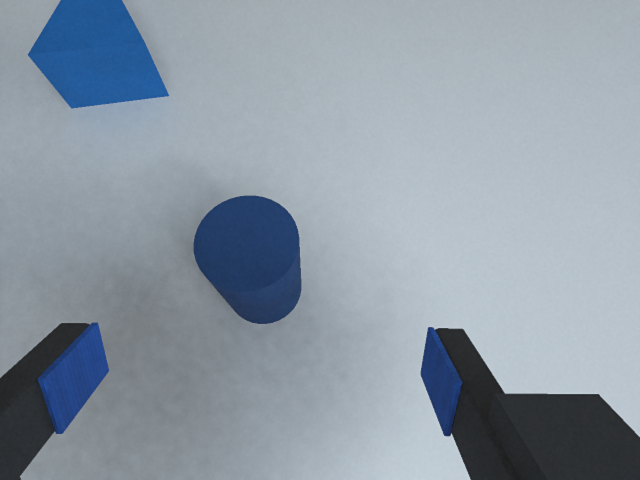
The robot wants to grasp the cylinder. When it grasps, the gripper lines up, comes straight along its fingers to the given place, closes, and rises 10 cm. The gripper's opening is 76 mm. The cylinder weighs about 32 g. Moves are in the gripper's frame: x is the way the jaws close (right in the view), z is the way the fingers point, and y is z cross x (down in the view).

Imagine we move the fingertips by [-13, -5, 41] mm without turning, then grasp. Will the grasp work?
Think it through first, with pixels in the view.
Open fingertips: [126, 254] and [352, 259]
Their height above the table: 30 mm
Way in: clear.
The fingers overlap it by 25 mm from their tips.
Width at the pads: 30 mm
Once gripped, the pads press on it head-on.
Weight: about 32 g
Center of mass: [257, 267]
The pads can hold that.
Answer: Yes.
